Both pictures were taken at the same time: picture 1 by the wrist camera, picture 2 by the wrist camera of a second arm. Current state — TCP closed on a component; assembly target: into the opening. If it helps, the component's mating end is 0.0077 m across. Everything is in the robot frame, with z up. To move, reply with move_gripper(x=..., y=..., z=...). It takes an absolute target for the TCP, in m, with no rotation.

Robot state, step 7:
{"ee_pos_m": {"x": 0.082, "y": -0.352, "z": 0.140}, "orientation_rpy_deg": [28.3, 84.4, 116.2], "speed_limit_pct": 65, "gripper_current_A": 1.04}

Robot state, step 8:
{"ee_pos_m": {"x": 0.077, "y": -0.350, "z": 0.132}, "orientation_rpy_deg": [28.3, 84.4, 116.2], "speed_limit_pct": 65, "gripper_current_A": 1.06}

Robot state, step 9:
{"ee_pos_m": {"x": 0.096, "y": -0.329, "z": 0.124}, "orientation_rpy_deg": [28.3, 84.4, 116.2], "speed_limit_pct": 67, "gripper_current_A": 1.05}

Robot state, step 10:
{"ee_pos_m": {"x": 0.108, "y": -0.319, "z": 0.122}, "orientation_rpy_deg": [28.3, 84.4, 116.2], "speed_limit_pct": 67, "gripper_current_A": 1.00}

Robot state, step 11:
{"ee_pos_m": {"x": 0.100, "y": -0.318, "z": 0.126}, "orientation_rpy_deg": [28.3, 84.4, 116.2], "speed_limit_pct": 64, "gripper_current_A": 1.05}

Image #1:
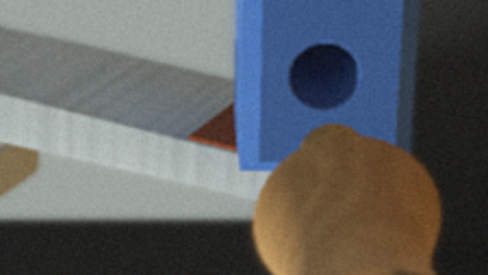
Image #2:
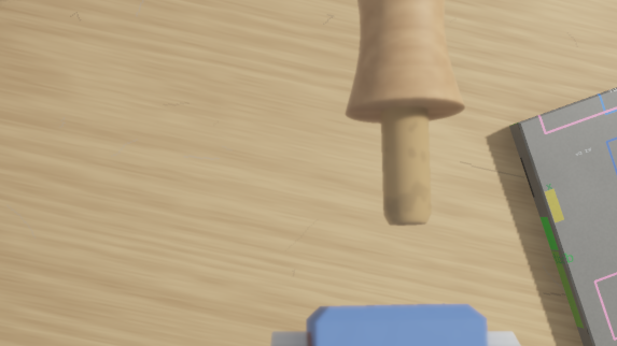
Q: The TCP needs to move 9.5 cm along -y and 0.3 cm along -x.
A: move_gripper(x=0.097, y=-0.413, z=0.126)
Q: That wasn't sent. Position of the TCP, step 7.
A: {"x": 0.082, "y": -0.352, "z": 0.140}
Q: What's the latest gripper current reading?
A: 1.05 A
